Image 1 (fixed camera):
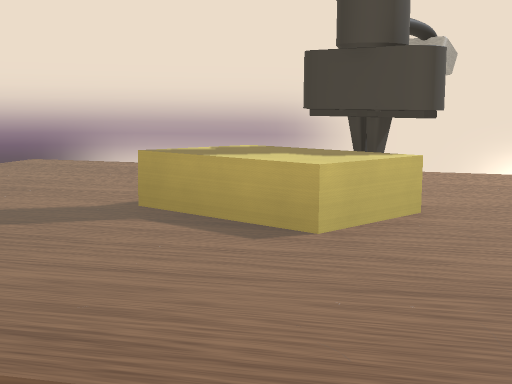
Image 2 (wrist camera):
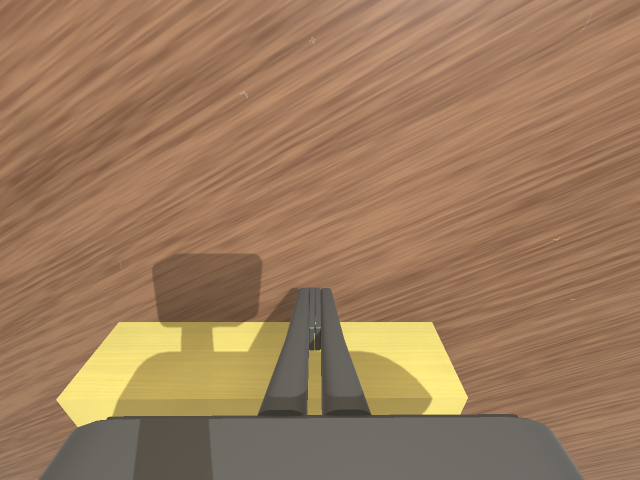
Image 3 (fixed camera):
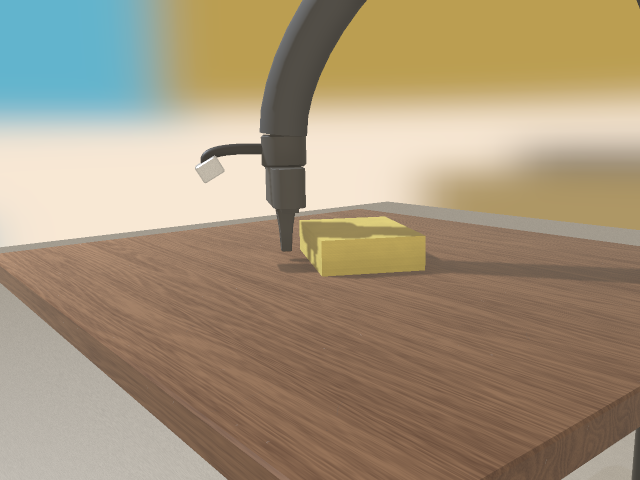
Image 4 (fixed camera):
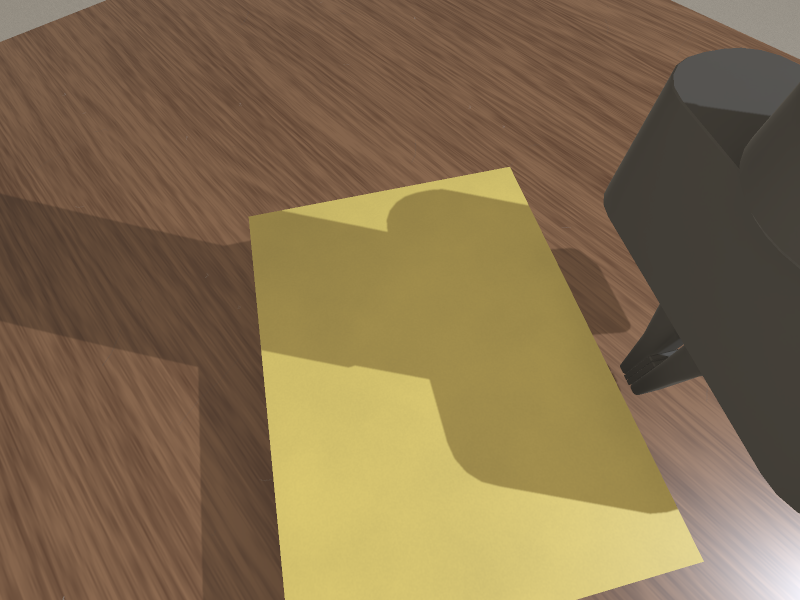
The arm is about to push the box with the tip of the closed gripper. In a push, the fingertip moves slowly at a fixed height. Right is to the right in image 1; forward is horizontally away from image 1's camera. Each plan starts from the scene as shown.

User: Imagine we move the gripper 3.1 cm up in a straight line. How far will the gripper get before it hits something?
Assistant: All the way

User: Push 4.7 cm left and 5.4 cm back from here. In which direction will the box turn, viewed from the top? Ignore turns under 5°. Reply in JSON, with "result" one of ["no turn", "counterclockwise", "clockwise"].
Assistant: {"result": "clockwise"}

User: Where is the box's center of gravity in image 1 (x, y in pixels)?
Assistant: (277, 181)

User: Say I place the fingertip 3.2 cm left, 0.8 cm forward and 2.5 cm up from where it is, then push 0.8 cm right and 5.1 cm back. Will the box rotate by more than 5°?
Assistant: Yes.

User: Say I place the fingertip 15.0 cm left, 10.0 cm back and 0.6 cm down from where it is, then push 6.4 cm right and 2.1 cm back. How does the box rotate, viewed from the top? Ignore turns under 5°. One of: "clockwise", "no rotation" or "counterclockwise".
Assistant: counterclockwise

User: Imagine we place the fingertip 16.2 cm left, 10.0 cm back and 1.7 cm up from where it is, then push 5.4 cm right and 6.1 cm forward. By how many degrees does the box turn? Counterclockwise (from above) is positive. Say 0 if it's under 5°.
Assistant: -21

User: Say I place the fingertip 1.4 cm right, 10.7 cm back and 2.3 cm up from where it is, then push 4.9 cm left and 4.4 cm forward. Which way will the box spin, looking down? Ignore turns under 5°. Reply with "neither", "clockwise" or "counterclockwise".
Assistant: counterclockwise

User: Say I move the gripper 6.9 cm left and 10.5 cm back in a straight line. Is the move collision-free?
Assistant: No

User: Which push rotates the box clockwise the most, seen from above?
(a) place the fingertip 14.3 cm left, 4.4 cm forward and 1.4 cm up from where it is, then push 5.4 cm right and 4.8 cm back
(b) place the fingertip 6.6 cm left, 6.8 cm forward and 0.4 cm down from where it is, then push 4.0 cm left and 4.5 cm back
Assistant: (a)

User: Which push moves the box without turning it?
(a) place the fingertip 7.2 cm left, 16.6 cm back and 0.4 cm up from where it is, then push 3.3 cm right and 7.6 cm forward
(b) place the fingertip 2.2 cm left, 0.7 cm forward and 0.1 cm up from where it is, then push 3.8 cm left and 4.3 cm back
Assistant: (b)
